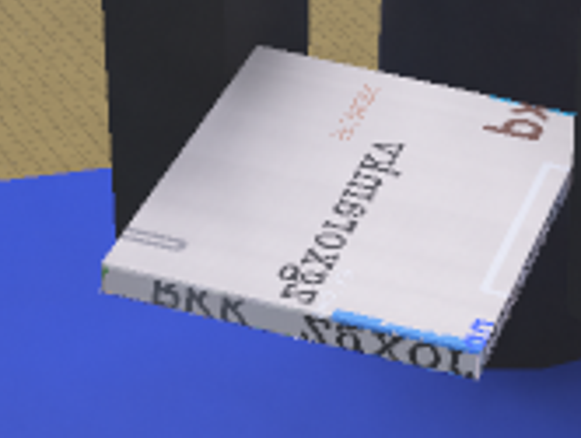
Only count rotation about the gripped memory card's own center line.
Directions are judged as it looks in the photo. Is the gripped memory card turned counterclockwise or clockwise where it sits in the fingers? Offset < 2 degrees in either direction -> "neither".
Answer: clockwise
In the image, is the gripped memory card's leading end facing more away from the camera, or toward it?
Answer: toward
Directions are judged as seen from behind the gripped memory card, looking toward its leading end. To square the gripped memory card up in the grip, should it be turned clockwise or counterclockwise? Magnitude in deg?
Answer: clockwise, 5 degrees
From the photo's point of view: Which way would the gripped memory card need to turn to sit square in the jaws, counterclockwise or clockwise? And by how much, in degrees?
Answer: counterclockwise, 5 degrees
